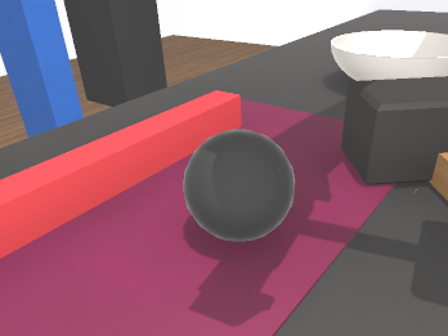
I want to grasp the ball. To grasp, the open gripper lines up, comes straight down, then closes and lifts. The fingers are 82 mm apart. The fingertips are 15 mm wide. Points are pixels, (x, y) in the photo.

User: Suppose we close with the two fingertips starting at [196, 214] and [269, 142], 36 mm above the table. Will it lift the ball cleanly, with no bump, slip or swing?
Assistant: Yes
